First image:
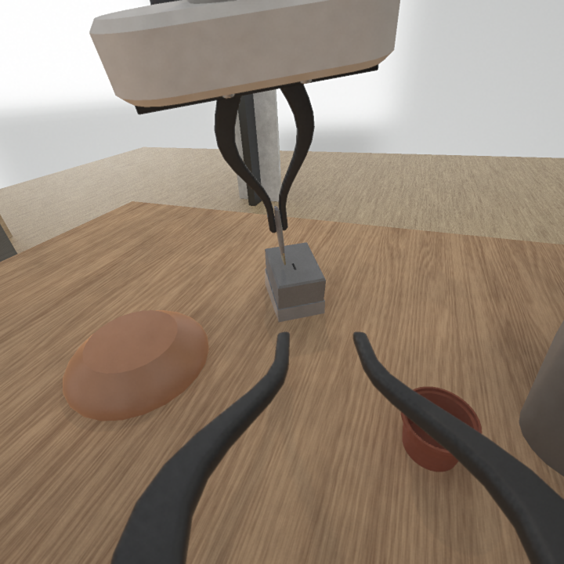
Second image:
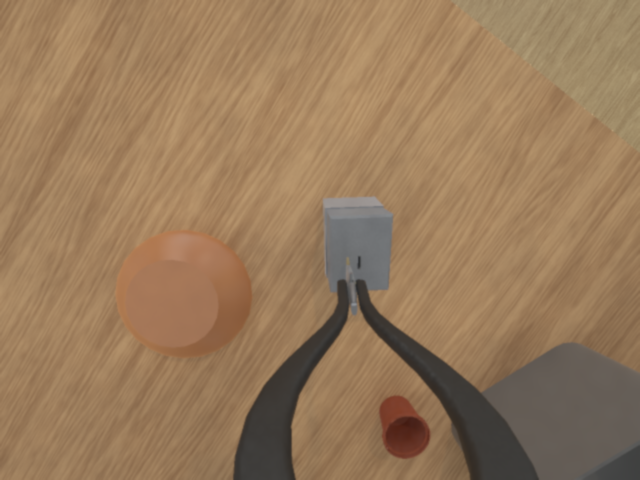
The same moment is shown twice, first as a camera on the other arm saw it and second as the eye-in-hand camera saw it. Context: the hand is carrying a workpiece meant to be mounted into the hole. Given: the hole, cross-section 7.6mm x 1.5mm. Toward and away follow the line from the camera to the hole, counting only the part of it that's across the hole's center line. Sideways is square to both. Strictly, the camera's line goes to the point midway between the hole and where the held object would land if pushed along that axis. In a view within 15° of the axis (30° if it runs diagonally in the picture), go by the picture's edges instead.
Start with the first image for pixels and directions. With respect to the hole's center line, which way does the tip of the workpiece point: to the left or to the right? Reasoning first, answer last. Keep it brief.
Tip at [283, 262]
30 mm back along its center line: [279, 228]
If it were straight, that would be at [283, 227]
The difference has a component of 4.6 px to the left
At about 1.51 px/mm, that's 4.6 / 1.51 = 3.0 mm
Its back end leans asin(3.0 / 30) = 6° that way, so its tip points to the right
=> Right
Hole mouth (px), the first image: [294, 266]
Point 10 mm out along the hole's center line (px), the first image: [294, 255]
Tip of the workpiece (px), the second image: [347, 263]
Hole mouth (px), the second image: [359, 262]
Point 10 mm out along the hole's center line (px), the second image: [362, 270]
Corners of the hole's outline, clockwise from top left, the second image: [357, 256], [360, 256], [360, 268], [357, 269]
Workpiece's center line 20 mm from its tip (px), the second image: [349, 279]
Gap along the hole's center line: 4.3 mm
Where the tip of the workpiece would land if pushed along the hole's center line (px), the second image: [346, 260]
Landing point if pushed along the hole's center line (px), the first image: [283, 266]
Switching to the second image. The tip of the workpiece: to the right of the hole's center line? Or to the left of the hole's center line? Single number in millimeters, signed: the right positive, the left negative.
-5.9
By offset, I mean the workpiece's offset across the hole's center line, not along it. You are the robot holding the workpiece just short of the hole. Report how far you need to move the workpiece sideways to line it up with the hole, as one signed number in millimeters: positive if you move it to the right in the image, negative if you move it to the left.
+5.9 mm
